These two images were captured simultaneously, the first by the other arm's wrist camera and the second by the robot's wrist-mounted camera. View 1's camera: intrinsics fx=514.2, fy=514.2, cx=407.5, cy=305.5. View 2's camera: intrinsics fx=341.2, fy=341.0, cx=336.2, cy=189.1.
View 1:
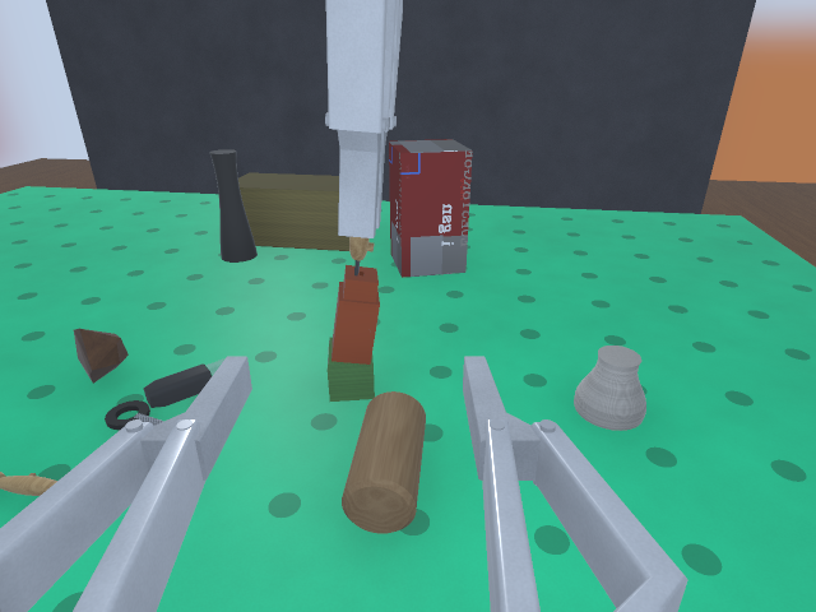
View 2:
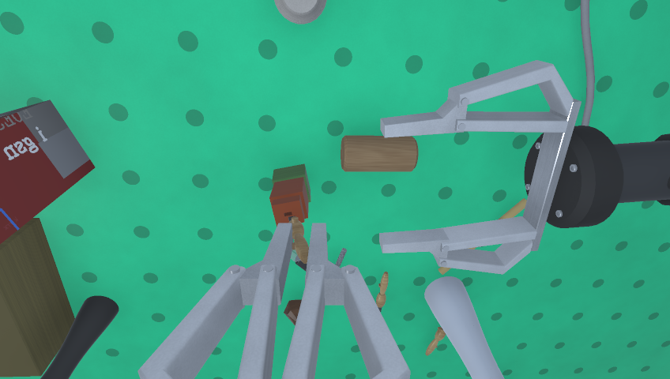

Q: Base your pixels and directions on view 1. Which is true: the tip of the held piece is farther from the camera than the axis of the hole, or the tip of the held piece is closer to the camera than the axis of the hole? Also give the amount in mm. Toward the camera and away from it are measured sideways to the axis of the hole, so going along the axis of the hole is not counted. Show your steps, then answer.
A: View 1: leading end at (356, 273), hole at (361, 273)
View 2: leading end at (291, 217), hole at (288, 214)
Let g be the gap along the axis, d the offset away from view 1's camera, and s the offset to the right in view 1
s ≈ -2.5 mm
In view 1 it looks -0.3 mm out along the axis: 0.92 g + 0.38 d = -0.3
In view 2 it looks 2.7 mm across the axis (right is positive): -0.96 d - 0.29 s = 2.7
Solving: g = 0.5 mm, d = -2.1 mm
=> Closer, 2.1 mm

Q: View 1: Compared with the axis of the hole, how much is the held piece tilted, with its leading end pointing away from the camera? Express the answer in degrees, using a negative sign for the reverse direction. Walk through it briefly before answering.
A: If it were straight, the held piece would be seen about 68° from end-on
It's seen about 57° from end-on
Its rear end leans 68 - 57 = 11° closer to the camera, so its leading end points farther from the camera
=> 11

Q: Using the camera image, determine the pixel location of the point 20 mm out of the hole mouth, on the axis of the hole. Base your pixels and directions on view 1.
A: (367, 234)

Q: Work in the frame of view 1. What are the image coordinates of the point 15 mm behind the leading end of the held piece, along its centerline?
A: (358, 246)

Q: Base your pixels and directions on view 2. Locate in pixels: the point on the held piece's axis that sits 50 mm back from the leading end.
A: (305, 257)

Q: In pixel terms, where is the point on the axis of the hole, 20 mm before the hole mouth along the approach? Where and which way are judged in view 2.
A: (285, 227)

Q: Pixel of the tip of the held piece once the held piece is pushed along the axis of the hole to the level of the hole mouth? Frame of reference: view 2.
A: (291, 217)

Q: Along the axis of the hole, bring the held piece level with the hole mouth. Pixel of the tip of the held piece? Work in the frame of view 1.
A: (356, 274)

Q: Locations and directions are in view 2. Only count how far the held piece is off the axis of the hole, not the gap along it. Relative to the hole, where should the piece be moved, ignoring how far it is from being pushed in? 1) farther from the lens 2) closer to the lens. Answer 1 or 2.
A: 2

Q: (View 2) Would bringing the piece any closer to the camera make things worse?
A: No
